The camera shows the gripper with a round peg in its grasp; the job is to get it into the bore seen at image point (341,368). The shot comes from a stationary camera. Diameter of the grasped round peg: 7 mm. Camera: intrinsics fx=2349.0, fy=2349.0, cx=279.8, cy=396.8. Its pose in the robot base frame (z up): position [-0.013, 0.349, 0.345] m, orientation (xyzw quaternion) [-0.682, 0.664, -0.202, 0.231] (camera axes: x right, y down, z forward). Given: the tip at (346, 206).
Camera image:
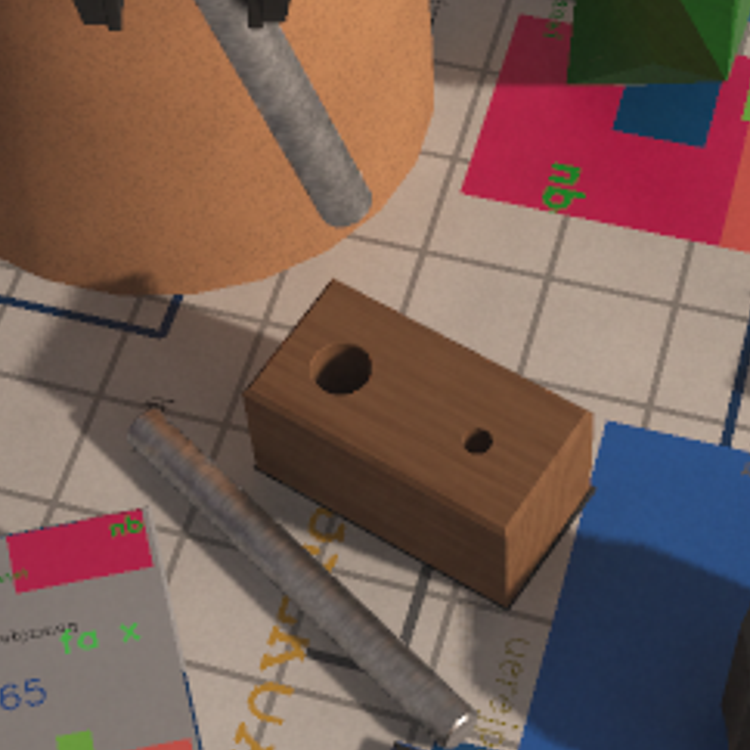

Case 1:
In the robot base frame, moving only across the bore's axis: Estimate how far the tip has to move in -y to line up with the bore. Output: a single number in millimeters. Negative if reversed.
-4.1
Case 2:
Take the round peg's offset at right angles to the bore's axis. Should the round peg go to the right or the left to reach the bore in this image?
The left
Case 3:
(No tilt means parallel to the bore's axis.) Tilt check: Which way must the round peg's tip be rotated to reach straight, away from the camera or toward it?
The tip must be rotated 3° away from the camera.
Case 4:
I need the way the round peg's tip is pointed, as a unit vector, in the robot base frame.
[0.06, -0.31, -0.95]
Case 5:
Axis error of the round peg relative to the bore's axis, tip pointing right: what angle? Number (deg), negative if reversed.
15
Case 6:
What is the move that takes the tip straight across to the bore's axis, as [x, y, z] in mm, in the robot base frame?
[7.7, 4.1, 0.4]
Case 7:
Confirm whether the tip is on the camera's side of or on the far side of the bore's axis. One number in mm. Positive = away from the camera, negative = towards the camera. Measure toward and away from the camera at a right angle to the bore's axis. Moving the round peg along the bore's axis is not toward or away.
-8.2
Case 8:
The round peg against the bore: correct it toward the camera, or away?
away
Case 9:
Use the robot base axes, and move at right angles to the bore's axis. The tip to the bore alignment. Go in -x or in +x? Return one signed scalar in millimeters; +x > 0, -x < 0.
7.7
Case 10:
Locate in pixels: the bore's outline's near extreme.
(343, 393)
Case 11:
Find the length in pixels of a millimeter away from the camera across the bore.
5.8
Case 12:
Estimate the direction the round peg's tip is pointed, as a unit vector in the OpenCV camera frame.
[0.34, 0.50, 0.79]
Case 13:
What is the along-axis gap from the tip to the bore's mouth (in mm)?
50.9 mm
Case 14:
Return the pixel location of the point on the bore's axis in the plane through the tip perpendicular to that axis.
(315, 157)
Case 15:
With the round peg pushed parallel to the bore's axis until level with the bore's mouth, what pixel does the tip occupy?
(368, 413)
